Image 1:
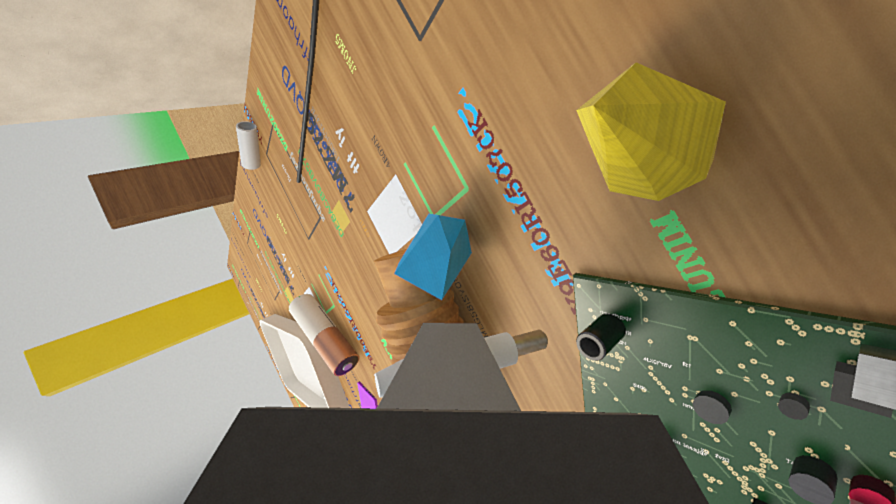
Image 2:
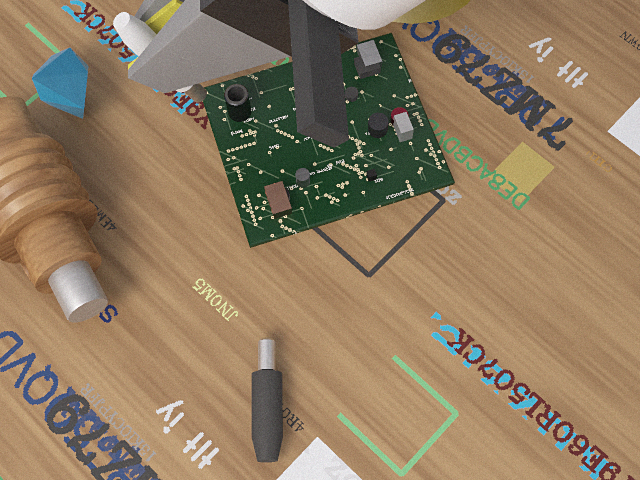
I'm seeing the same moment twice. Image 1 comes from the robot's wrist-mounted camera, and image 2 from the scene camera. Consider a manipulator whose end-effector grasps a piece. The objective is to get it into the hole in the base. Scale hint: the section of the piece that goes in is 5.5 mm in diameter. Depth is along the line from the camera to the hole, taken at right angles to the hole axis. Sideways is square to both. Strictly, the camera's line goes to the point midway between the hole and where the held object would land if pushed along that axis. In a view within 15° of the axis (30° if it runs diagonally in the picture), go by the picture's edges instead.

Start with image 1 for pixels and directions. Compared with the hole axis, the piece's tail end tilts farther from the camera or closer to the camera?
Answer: Farther
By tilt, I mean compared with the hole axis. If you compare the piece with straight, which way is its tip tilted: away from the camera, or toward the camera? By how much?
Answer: Toward the camera, 8.7 degrees
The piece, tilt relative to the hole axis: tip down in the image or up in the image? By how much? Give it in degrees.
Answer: Down, 19.7 degrees
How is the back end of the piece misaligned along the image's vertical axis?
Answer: Tilted up
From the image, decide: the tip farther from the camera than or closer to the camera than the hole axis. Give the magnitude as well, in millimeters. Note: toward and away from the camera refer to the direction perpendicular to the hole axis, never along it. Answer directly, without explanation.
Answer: Farther, 7.1 mm
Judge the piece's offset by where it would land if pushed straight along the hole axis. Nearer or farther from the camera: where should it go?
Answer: nearer
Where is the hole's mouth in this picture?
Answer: (589, 347)
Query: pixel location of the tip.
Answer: (543, 338)
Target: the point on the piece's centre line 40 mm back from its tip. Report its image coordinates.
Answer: (405, 377)
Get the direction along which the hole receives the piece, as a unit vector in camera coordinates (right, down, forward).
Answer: [0.73, -0.33, 0.60]
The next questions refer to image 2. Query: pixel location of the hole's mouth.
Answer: (236, 94)
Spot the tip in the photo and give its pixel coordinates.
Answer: (200, 96)
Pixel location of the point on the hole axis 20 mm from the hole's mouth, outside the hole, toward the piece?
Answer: (229, 62)
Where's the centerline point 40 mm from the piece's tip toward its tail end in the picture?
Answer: (134, 33)
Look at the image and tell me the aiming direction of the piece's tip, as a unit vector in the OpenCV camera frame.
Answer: [0.38, 0.34, 0.86]
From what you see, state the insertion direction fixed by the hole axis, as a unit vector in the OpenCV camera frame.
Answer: [0.02, 0.37, 0.93]
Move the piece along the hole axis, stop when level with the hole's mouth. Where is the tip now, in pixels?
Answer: (202, 101)
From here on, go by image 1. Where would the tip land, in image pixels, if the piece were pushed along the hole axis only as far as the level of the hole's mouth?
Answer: (551, 332)
